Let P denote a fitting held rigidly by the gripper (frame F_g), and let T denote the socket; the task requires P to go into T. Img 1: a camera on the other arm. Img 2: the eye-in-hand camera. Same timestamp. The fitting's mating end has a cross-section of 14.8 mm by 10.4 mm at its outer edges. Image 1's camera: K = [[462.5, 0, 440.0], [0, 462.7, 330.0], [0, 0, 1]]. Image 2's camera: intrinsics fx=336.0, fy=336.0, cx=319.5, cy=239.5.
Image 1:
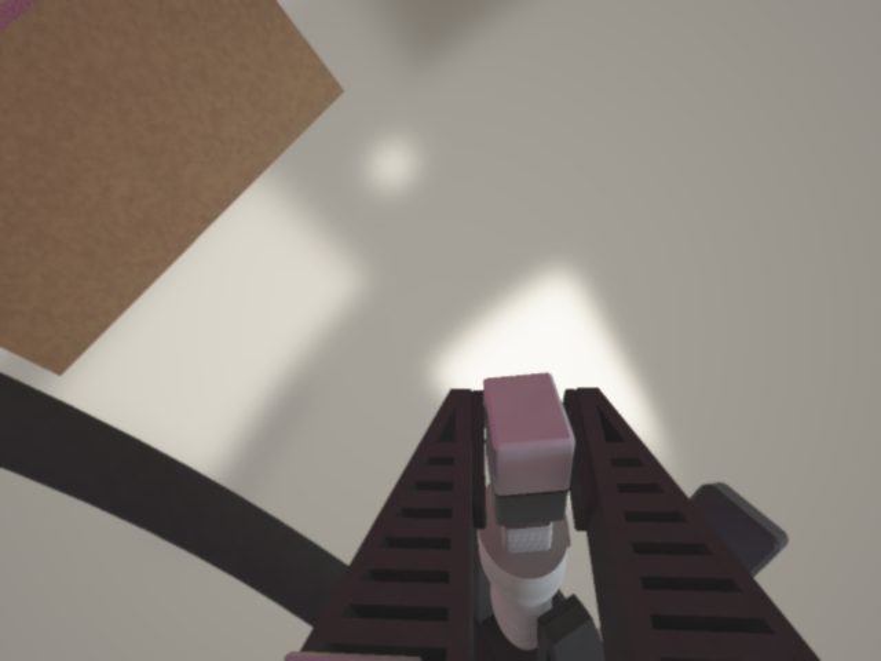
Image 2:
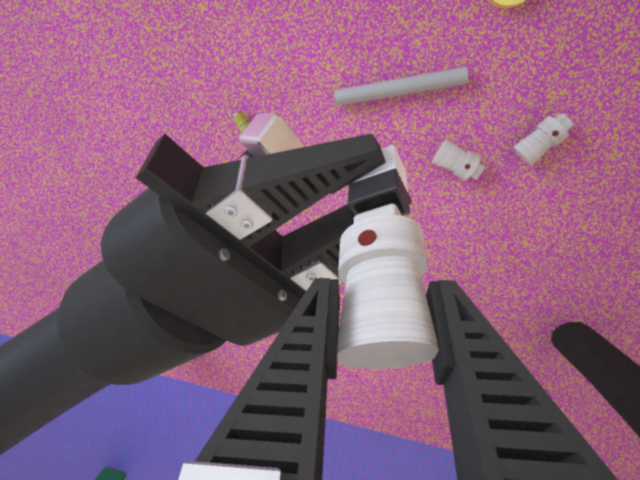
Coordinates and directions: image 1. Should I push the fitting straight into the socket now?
Yes. It's lined up and straight, so slide it straight in.
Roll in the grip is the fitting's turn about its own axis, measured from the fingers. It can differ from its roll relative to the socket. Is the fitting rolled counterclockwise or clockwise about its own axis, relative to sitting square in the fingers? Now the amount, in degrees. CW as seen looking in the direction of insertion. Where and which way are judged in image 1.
25° counterclockwise
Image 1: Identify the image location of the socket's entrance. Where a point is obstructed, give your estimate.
(523, 484)
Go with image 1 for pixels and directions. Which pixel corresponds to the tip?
(522, 498)
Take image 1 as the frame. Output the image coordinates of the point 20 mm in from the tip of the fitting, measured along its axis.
(521, 545)
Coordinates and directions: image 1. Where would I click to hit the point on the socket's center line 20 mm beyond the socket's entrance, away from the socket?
(521, 535)
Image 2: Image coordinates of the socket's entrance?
(379, 208)
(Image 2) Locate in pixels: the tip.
(379, 219)
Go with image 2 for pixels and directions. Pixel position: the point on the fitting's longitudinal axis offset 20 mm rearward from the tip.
(381, 267)
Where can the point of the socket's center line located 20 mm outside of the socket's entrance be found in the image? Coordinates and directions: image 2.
(380, 254)
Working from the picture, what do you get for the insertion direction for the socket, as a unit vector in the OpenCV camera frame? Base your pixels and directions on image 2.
[0.09, -0.76, 0.64]
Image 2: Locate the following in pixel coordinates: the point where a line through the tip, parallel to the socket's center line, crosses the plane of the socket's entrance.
(379, 209)
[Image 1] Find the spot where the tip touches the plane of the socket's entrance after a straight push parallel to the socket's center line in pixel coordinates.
(522, 484)
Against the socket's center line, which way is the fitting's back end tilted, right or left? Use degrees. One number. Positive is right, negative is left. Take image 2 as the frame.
0
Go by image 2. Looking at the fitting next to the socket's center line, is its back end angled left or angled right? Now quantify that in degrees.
0°
